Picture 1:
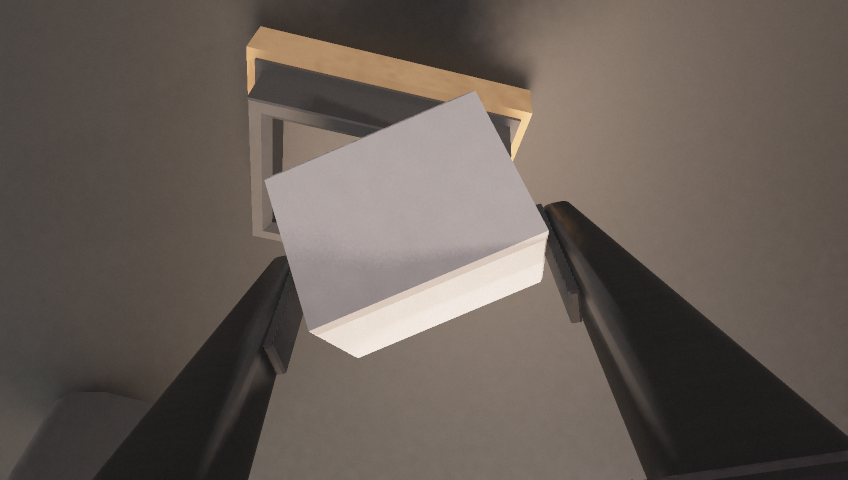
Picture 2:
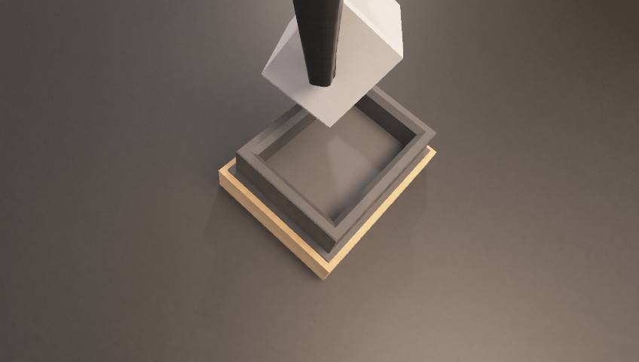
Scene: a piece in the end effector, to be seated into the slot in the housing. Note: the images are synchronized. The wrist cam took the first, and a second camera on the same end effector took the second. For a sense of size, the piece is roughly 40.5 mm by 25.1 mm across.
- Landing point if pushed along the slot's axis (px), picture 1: (392, 129)
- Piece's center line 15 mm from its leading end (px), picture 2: (335, 39)

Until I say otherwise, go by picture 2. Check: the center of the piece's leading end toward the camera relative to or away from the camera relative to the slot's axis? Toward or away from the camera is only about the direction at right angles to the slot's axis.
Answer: Away

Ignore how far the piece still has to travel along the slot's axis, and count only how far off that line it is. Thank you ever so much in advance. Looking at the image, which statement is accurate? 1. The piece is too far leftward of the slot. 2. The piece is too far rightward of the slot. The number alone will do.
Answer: 1
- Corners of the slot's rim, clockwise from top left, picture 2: (258, 151), (350, 77), (419, 131), (334, 219)
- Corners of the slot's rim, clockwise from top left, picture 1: (270, 123), (482, 170), (448, 264), (270, 227)
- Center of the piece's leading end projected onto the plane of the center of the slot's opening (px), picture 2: (300, 98)
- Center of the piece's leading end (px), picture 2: (305, 72)
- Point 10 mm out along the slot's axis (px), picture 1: (361, 229)
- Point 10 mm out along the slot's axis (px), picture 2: (350, 124)

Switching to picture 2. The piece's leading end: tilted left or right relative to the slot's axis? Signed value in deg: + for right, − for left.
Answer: -25
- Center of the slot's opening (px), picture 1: (368, 200)
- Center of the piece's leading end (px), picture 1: (384, 165)
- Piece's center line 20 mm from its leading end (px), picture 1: (419, 252)
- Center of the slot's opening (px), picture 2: (343, 141)

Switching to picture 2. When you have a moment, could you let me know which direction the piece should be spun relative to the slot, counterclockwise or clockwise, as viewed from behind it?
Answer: Clockwise

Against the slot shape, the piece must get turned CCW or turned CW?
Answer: CW

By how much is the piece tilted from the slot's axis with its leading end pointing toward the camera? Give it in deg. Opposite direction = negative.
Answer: 21

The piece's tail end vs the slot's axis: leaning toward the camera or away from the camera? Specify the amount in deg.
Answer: 21 degrees away
